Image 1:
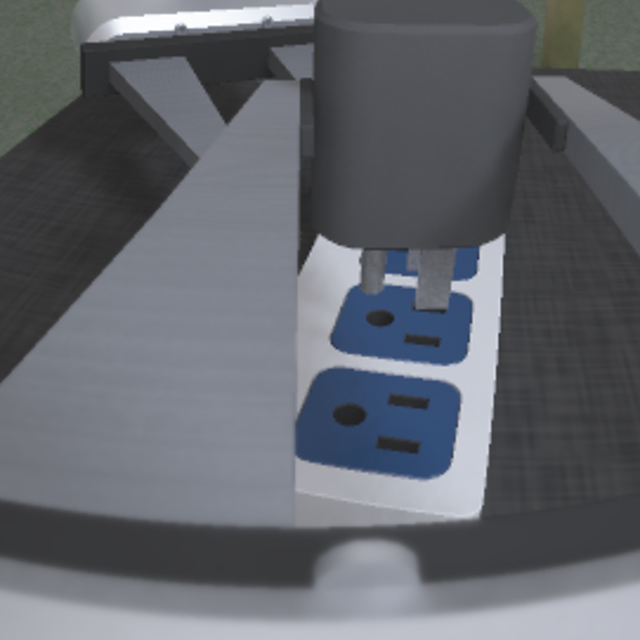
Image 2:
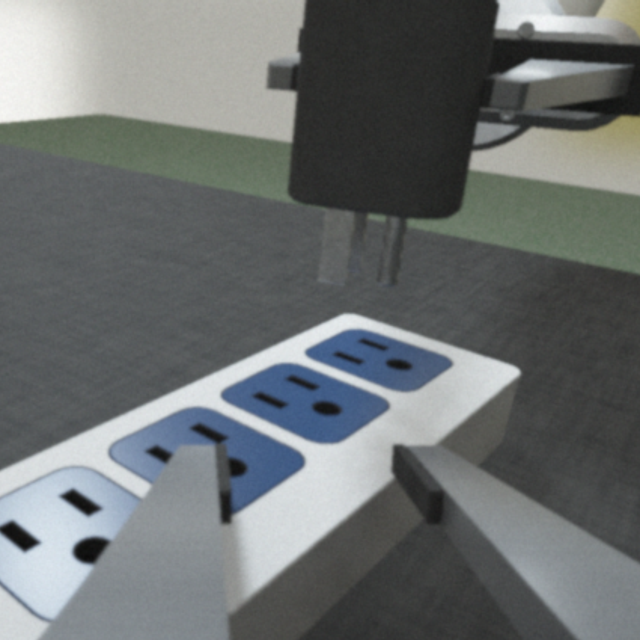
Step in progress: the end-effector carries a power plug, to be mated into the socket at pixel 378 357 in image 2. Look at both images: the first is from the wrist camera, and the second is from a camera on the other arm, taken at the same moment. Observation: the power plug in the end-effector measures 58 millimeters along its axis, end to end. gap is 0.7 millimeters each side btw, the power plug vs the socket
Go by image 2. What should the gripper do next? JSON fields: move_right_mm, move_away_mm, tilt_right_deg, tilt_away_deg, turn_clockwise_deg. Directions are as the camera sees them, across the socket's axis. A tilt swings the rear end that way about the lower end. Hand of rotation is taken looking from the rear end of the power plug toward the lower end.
{"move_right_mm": 7.0, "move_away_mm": 12.5, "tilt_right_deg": 1, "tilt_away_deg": -2, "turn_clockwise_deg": 15}
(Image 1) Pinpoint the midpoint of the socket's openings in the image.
(378, 418)
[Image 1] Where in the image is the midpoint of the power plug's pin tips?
(400, 288)
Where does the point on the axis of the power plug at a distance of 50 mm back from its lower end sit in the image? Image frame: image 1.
(422, 53)
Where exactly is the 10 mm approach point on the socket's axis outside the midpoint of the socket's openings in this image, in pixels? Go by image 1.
(381, 384)
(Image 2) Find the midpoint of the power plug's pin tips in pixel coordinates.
(361, 280)
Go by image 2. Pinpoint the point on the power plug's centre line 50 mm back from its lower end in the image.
(394, 42)
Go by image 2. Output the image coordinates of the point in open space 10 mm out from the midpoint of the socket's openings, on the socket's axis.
(384, 321)
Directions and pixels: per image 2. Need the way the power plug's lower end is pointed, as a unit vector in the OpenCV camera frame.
[-0.04, 0.92, 0.40]
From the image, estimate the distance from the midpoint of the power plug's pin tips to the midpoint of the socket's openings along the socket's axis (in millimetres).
23.9 mm
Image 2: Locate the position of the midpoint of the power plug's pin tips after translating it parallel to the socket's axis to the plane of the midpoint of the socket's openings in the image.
(347, 372)
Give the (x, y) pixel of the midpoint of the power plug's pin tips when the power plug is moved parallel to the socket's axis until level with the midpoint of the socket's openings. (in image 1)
(393, 374)
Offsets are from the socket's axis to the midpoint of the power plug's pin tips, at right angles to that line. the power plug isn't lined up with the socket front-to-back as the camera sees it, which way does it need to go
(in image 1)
forward, toward the camera
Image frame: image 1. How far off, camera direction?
14.1 mm too far from the camera.
